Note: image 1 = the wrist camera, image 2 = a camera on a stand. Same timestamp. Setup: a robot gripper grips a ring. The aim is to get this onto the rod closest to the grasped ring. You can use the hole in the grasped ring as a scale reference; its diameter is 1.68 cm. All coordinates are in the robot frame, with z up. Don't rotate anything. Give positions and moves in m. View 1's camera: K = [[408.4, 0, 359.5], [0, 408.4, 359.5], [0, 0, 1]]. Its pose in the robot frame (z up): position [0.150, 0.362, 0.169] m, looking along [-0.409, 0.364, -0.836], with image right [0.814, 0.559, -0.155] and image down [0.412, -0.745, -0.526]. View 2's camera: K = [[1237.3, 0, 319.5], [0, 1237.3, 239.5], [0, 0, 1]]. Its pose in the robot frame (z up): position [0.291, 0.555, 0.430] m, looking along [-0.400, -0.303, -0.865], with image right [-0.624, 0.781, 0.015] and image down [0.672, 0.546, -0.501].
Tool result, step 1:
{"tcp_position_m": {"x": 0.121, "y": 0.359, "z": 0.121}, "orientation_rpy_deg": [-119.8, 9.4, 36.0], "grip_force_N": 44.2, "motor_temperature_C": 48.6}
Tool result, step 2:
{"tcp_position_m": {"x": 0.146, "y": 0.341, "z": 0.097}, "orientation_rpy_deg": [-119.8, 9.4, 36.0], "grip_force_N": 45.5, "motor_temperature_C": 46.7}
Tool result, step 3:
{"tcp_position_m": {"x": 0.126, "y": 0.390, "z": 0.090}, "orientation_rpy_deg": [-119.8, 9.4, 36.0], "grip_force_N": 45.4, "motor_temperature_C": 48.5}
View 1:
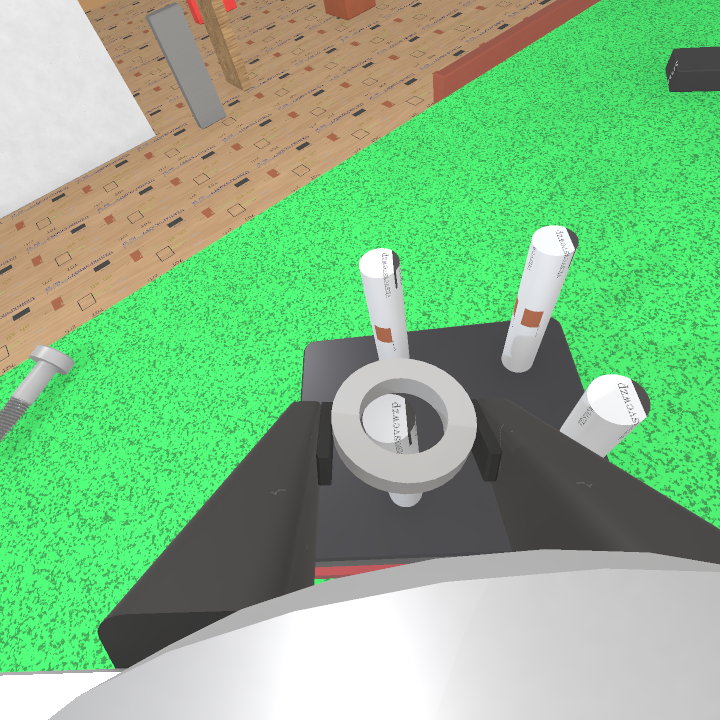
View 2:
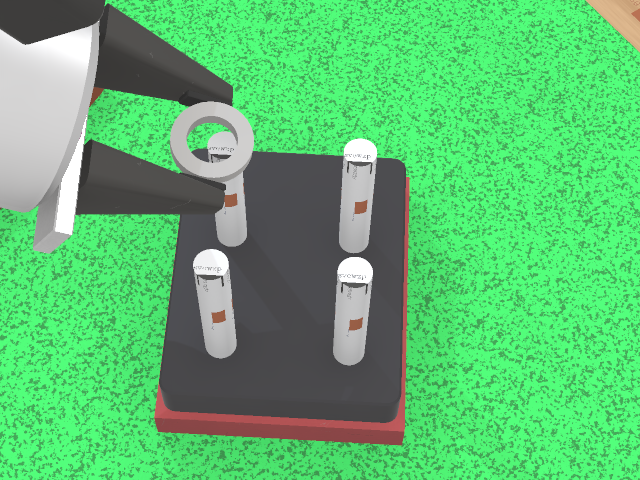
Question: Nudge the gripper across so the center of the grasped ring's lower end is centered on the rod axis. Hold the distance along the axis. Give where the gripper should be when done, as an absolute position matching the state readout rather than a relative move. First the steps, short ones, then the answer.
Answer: Now at {"x": 0.126, "y": 0.390, "z": 0.090}
Move by {"x": -0.004, "y": 0.002, "z": 0.000}
x: 0.126 - 0.004 = 0.122
y: 0.390 + 0.002 = 0.392
z: 0.090 + 0.000 = 0.090
So: {"x": 0.122, "y": 0.392, "z": 0.090}
